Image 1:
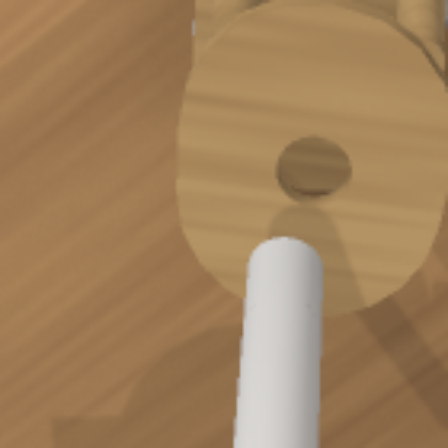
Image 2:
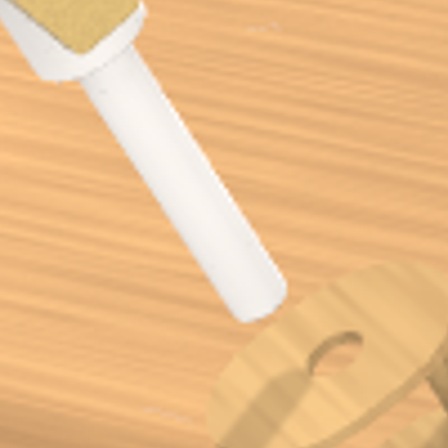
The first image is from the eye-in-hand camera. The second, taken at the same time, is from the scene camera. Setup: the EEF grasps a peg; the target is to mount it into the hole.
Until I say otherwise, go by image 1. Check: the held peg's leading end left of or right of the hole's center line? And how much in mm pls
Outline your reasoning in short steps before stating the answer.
Tip at (285, 267), hole at (314, 172)
Gap along the axis ≈ 12.0 mm
Pushed straight in, it lands at (289, 201)
Its miss has a component of 23.7 px left
Scale that way ≈ 8.73 px/mm
Offset = 23.7 / 8.73 = 2.7 mm
Answer: 2.7 mm left
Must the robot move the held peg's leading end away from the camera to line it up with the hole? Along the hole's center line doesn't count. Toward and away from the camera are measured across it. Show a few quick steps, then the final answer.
Image 1: tip at (285, 267), hole at (314, 172)
Image 2: tip at (261, 301), hole at (334, 354)
Let g be the gap along the axis, d the offset away from image 1's camera, and s the offset to the right in image 1
s ≈ -2.7 mm
In image 1 it looks 9.7 mm out along the axis: 0.54 g + 0.84 d + 0.01 s = 9.7
In image 2 it looks 11.1 mm out along the axis: 0.84 g - 0.11 d - 0.53 s = 11.1
Solving: g = 12.0 mm, d = 3.9 mm
Answer: no
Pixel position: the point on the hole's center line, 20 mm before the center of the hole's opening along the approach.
(310, 286)
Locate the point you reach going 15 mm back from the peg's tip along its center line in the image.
(280, 359)
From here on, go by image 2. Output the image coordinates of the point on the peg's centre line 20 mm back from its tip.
(190, 192)
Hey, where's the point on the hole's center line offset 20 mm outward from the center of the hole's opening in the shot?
(265, 246)
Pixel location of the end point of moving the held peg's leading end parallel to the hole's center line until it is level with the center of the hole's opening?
(303, 365)
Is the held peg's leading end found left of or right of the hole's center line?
left
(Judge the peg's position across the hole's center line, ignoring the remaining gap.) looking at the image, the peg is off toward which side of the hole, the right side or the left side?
the left side
